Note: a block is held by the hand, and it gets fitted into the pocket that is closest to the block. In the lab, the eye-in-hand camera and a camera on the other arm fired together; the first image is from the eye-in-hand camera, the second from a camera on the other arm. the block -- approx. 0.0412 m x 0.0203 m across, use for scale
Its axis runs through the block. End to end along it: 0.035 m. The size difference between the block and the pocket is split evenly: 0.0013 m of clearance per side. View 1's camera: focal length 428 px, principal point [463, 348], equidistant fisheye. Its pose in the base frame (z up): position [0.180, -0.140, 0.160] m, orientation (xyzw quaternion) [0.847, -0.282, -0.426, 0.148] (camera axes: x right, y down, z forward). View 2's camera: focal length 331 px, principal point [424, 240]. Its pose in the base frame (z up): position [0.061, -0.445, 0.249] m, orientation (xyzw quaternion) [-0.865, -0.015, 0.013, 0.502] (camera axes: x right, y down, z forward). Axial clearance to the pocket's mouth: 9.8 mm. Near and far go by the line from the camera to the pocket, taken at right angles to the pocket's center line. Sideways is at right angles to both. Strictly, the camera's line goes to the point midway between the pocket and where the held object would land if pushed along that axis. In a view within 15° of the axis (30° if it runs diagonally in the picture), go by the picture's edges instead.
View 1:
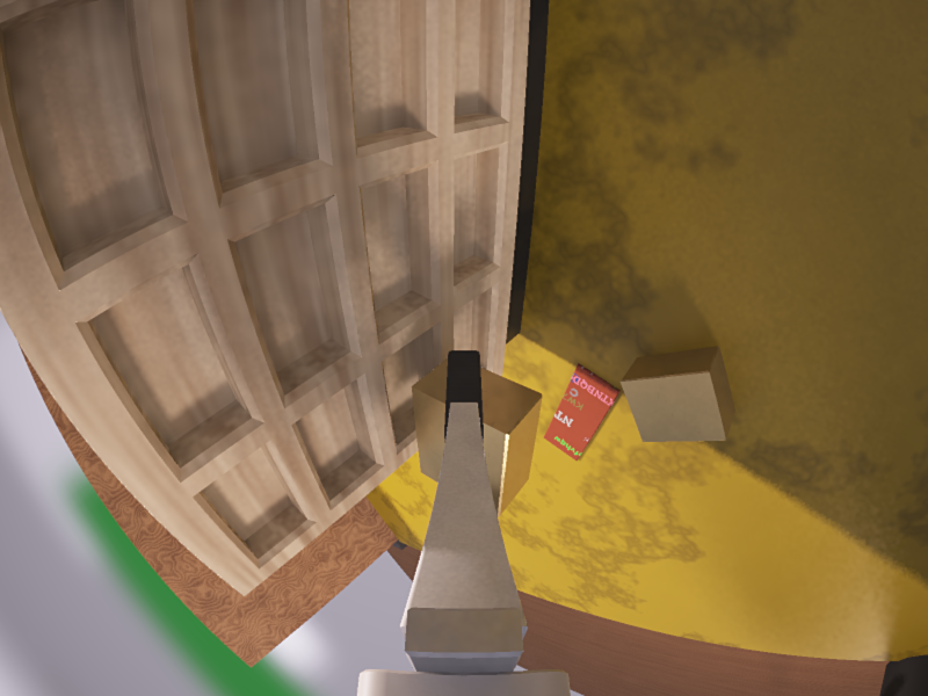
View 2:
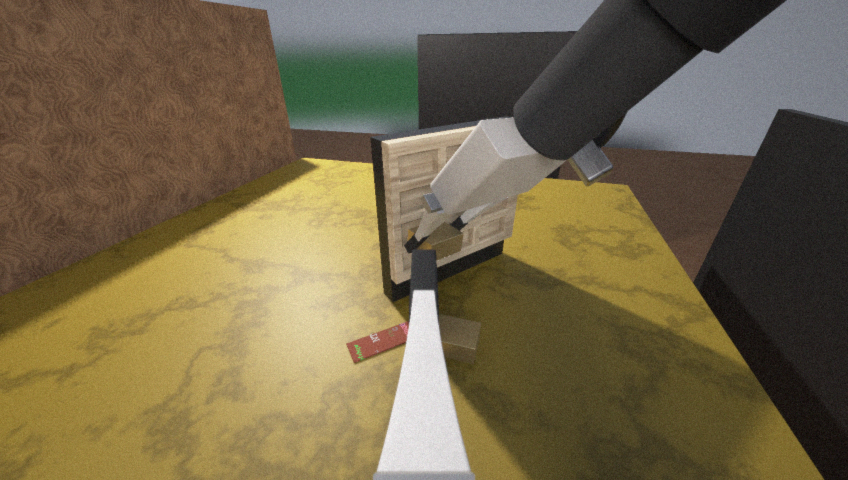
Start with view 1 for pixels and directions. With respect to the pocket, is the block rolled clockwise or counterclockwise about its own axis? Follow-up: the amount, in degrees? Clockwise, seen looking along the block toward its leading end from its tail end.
Clockwise, 4°
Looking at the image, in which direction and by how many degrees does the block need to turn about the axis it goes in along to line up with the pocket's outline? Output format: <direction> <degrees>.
counterclockwise 4
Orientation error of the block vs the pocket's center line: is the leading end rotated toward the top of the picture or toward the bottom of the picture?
Down
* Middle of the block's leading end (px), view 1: [434, 416]
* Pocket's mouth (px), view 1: [417, 392]
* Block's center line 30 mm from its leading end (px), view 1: [508, 454]
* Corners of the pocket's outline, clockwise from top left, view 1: [386, 363], [437, 328], [440, 414], [400, 448]
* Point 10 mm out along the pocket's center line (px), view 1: [438, 406]
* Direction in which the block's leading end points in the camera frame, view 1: [-0.81, -0.34, 0.48]
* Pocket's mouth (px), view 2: [421, 229]
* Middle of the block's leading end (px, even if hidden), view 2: [423, 232]
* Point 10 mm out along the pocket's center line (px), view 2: [427, 233]
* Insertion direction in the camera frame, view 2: [-0.58, -0.40, 0.71]
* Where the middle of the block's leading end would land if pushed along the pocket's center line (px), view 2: [418, 229]
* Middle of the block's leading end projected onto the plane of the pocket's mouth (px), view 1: [414, 402]
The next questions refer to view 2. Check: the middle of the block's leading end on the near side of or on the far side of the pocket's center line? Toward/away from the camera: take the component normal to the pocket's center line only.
Near side
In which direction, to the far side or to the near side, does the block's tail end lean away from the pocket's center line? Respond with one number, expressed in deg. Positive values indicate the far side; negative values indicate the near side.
5
